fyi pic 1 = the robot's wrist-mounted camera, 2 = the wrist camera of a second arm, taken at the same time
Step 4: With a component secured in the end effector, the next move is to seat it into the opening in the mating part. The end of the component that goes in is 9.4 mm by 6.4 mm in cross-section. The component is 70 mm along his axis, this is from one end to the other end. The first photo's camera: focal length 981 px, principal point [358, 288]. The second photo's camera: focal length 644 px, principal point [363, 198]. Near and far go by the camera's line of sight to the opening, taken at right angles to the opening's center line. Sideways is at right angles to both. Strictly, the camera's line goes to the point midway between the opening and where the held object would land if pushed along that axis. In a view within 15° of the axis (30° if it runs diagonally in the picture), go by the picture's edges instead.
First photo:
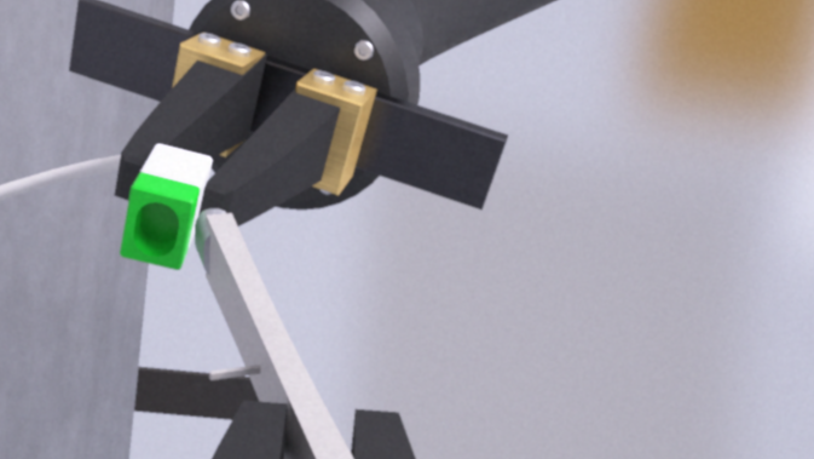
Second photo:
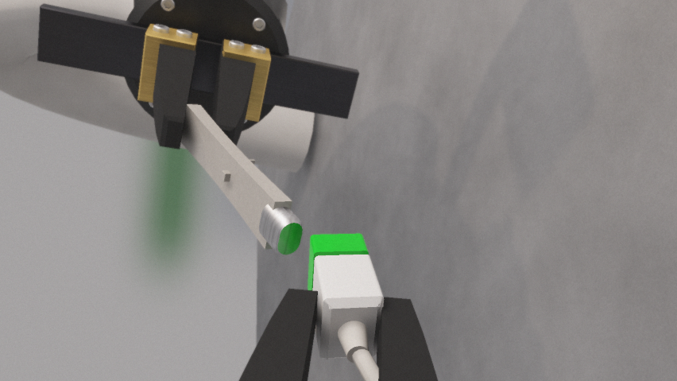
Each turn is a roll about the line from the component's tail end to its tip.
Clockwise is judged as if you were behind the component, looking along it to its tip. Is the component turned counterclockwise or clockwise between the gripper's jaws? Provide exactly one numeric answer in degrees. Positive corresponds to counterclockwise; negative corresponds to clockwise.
-0.3
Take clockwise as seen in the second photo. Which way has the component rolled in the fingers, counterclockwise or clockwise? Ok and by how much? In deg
counterclockwise, 0.3°
